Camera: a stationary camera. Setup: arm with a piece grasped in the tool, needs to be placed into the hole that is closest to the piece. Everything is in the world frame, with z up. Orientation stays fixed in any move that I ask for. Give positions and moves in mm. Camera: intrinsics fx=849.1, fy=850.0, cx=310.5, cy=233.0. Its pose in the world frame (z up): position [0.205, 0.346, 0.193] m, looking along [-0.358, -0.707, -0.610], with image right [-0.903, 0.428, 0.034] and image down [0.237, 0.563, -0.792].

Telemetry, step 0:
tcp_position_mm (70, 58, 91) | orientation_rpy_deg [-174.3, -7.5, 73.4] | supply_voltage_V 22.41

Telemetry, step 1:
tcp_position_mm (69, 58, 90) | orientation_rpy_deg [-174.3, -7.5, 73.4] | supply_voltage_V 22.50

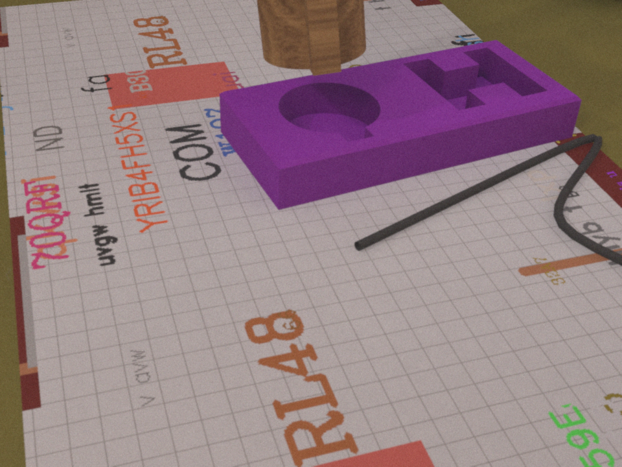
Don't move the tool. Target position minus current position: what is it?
(0, 0, 0)
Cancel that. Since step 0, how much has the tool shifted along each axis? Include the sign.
(-1, 0, -1)
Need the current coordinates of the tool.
(69, 58, 90)
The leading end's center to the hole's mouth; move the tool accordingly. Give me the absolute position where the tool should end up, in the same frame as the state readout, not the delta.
(64, 64, 67)
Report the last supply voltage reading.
22.50 V
